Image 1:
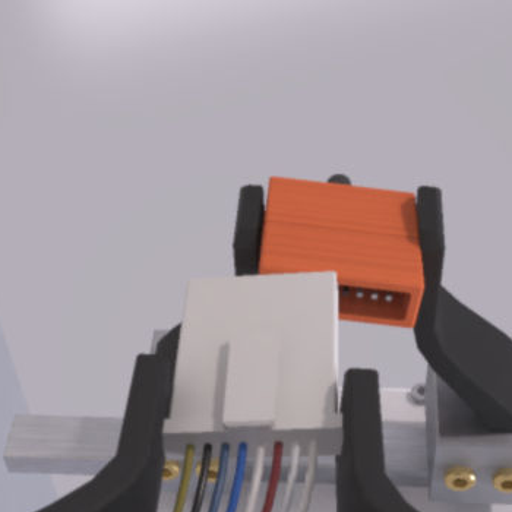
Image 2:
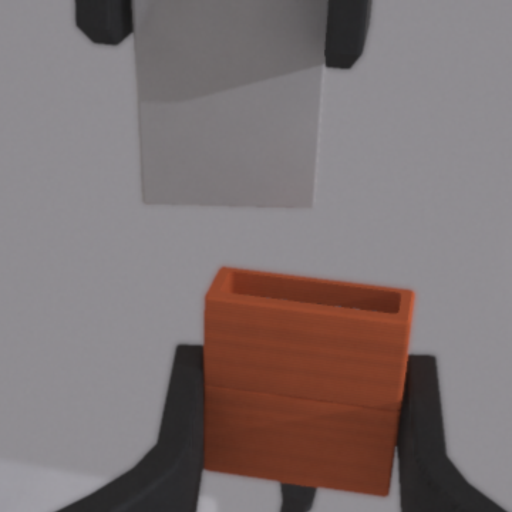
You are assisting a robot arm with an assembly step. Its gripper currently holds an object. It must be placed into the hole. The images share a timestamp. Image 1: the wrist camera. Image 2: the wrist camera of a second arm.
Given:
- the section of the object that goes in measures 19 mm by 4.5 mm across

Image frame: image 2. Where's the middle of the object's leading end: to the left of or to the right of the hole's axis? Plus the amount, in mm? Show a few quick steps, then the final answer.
Leading end at [229, 197], hole at [311, 292]
Gap along the axis ≈ 7.3 mm
Pushed straight in, it lands at [227, 256]
Its miss has a component of 84.9 px to the left
Scale that way ≈ 8.94 px/mm
Offset = 84.9 / 8.94 = 9.5 mm
Answer: left, 9.5 mm
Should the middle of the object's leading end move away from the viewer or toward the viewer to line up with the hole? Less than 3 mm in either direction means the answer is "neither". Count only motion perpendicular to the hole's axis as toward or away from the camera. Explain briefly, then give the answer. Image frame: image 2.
Image 2: leading end at [229, 197], hole at [311, 292]
Image 1: leading end at [262, 286], hole at [338, 299]
Let g be the gap along the axis, d the offset away from image 2's camera, and s the offset to the right in image 2
s ≈ -9.5 mm
In image 2 it looks 9.9 mm out along the axis: 0.88 g + 0.48 d + 0.02 s = 9.9
In image 1 it looks -1.6 mm out along the axis: 0.61 g - 0.8 d - 0.02 s = -1.6
Solving: g = 7.2 mm, d = 7.8 mm
Answer: toward
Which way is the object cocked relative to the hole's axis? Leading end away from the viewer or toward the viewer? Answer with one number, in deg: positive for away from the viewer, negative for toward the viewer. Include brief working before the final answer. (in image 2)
Leading end at [229, 197]
20 mm back along its center line: [230, 22]
If it were straight, that would be at [232, 14]
The difference has a component of 6.5 px toward the viewer
At about 2.56 px/mm, that's 6.5 / 2.56 = 2.5 mm
Its tail end leans asin(2.5 / 20) = 7° that way, so its leading end points away from the viewer
Answer: 7
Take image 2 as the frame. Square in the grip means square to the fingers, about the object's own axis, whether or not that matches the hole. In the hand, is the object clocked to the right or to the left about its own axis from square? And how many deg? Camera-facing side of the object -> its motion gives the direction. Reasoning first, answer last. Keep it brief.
Across its leading end, its midline runs from [142, 195] to [314, 199]
Square in the fingers, that would run from [145, 188] to [313, 206]
So it's rolled about 9° to the right
Answer: right, 9°
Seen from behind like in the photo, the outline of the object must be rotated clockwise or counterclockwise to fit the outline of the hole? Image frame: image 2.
clockwise
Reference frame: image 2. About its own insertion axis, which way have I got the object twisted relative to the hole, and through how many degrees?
Counterclockwise, through 12 degrees.
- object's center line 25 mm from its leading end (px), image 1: [252, 440]
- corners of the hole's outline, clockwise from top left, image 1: [270, 276], [412, 293], [405, 321], [266, 304]
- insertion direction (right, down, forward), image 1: [0.07, -0.65, 0.76]
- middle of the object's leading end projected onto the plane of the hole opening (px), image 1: [265, 253]
